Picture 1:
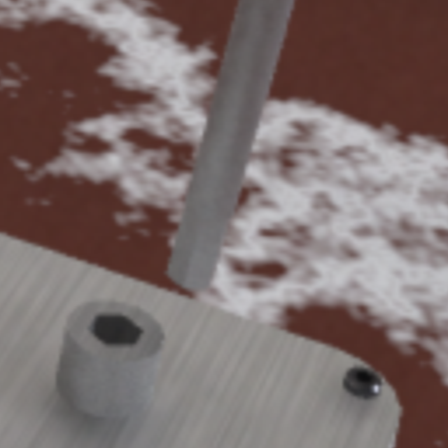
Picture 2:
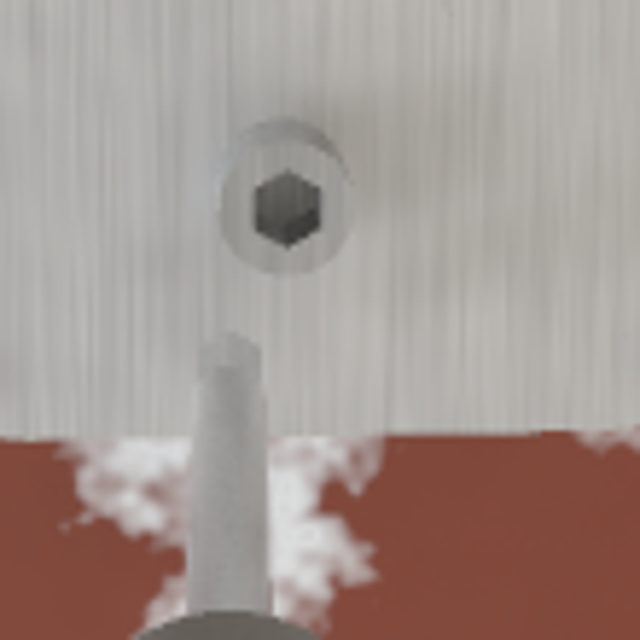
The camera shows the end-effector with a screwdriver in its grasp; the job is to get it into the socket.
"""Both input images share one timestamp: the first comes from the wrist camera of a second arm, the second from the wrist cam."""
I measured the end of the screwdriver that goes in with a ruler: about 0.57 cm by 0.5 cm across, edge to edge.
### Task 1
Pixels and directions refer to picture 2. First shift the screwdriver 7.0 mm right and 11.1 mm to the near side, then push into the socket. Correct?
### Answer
No. Tilt the screwdriver's back end 3° right, pivoting on its tip. Then make that move, and push it straight in.
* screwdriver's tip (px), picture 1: (189, 277)
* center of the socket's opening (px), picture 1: (115, 330)
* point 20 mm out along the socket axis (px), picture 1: (145, 181)
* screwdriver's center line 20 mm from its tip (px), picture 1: (229, 134)
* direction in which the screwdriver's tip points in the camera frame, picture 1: [-0.19, 0.88, 0.43]
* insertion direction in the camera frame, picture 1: [-0.14, 0.90, 0.42]
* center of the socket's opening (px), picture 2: (286, 209)
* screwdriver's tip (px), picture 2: (229, 362)
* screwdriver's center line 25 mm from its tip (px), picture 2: (229, 462)
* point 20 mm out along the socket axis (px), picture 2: (304, 277)
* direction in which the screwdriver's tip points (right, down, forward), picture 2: [0.00, -0.35, 0.93]
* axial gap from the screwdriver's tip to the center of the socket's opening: 1.4 mm
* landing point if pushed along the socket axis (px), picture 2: (228, 357)
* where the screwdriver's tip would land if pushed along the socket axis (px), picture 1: (187, 287)
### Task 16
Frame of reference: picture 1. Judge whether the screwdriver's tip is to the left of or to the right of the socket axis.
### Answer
right
